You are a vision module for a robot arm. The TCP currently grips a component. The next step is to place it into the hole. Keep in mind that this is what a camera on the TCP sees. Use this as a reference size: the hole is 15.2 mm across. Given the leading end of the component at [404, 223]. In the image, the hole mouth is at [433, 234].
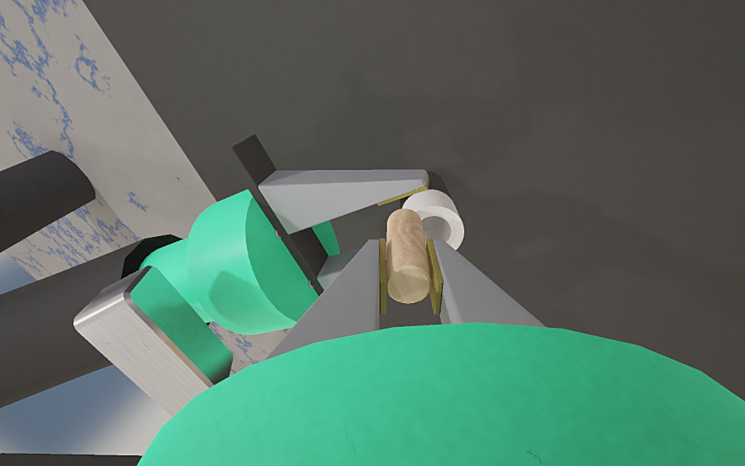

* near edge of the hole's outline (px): [430, 217]
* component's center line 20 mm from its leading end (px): [406, 248]
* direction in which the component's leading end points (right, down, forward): [0.05, -0.46, 0.88]
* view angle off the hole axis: 29°
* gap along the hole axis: 2 mm
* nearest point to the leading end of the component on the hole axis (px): [433, 236]
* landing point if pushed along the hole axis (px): [404, 220]
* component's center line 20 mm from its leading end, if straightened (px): [407, 248]

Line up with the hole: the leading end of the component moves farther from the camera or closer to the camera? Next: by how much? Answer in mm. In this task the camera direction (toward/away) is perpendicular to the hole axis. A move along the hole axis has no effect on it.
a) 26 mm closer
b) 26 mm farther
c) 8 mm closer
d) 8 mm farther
d

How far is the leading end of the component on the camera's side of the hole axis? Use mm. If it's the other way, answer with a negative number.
8

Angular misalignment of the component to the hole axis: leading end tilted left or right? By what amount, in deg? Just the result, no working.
1° right

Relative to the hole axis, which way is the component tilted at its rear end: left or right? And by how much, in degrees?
1° left
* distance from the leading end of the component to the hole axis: 14 mm
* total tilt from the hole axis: 1°
